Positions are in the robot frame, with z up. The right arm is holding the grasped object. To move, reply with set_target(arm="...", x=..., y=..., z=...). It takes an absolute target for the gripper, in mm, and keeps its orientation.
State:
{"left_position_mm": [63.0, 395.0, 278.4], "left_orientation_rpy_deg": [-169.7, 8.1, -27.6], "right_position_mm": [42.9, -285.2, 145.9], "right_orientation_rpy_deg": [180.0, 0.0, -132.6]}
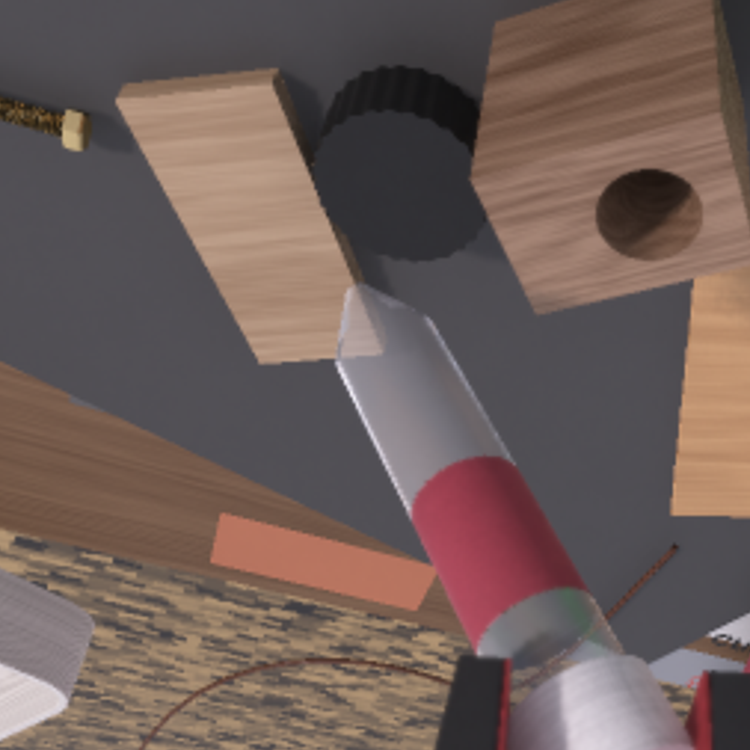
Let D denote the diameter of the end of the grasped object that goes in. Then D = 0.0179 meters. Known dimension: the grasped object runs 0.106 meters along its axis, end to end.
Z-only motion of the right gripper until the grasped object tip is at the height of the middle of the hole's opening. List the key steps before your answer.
Now at [42.9, -285.2, 145.9]
Move by [0.0, 0.0, -11.3]
x: 42.9 + 0.0 = 42.9
y: -285.2 + 0.0 = -285.2
z: 145.9 - 11.3 = 134.6
=> set_target(arm="right", x=42.9, y=-285.2, z=134.6)
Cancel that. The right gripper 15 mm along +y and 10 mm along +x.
set_target(arm="right", x=52.9, y=-270.2, z=145.9)
